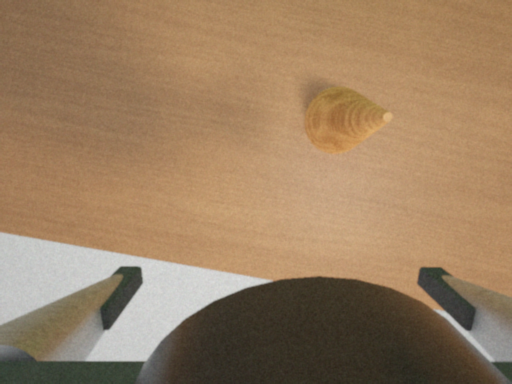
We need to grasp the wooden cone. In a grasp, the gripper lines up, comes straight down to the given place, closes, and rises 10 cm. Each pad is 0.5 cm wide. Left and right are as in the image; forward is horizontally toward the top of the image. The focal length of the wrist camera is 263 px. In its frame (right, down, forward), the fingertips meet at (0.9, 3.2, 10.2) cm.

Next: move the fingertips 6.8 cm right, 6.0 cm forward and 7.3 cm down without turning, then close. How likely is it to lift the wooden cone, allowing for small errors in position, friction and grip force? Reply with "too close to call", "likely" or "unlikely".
too close to call
